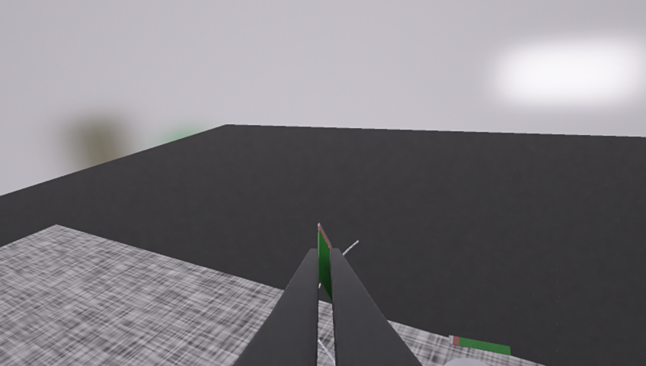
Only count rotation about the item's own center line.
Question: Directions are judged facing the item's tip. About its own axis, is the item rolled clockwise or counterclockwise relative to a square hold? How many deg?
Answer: 26.3 deg clockwise
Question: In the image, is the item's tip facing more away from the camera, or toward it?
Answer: Away
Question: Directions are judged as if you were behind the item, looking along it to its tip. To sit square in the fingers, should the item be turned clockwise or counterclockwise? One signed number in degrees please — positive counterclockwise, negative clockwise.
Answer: -26.3
